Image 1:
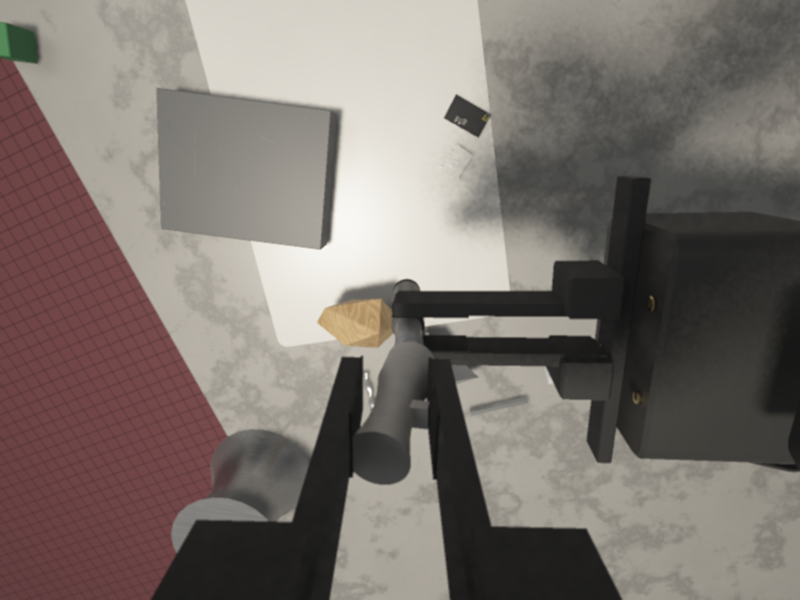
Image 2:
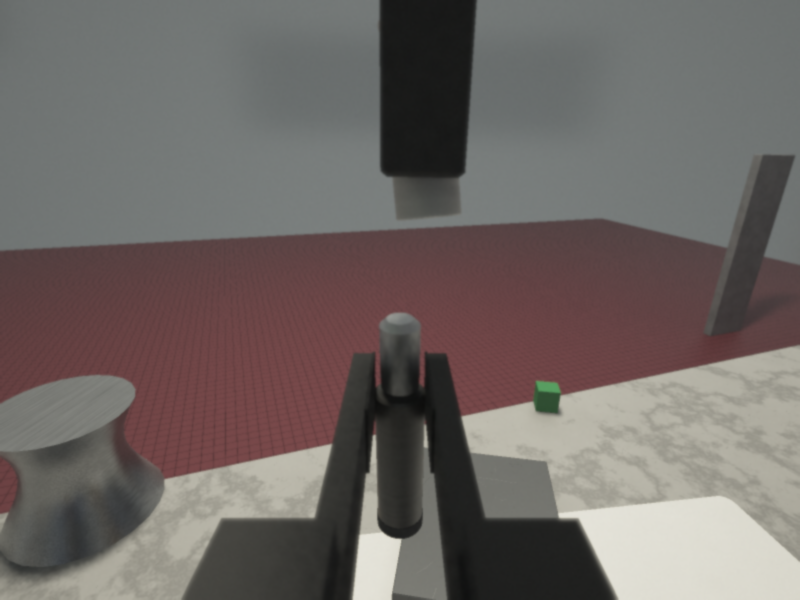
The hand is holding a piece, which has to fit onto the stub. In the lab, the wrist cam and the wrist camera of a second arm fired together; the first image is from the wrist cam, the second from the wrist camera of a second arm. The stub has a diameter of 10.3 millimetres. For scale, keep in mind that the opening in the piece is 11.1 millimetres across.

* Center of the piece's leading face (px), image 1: [411, 362]
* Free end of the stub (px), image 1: [409, 347]
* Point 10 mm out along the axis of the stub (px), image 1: [409, 360]
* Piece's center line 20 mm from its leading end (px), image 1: [396, 403]
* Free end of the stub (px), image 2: [400, 318]
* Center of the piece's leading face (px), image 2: [428, 217]
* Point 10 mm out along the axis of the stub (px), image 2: [400, 280]
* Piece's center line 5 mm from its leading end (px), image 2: [427, 194]
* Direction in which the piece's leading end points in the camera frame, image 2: [0.10, 0.98, 0.19]
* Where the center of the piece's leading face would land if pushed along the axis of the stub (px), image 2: [426, 319]
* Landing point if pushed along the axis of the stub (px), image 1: [409, 330]
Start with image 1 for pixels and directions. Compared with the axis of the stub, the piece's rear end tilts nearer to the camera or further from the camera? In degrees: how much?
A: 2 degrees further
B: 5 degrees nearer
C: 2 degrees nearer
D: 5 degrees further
D
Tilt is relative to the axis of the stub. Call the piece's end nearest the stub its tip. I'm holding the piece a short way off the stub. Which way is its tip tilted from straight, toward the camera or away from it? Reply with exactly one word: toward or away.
toward
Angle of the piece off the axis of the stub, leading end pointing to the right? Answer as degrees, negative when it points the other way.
12
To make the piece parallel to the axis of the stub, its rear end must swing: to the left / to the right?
Right
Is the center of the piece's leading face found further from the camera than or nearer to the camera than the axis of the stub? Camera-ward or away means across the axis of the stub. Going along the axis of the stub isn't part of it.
Nearer
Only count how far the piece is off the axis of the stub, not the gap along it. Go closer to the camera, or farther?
Farther.
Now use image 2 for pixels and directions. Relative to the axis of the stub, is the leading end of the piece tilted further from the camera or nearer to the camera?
Nearer
